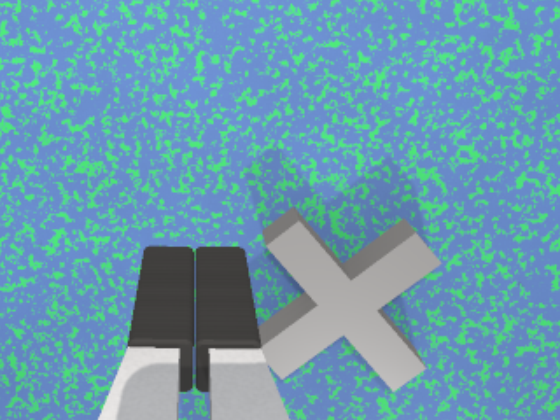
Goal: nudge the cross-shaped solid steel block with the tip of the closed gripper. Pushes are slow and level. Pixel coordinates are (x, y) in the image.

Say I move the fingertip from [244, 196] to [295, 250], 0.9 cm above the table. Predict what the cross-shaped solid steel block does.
It slides along with almost no turn.
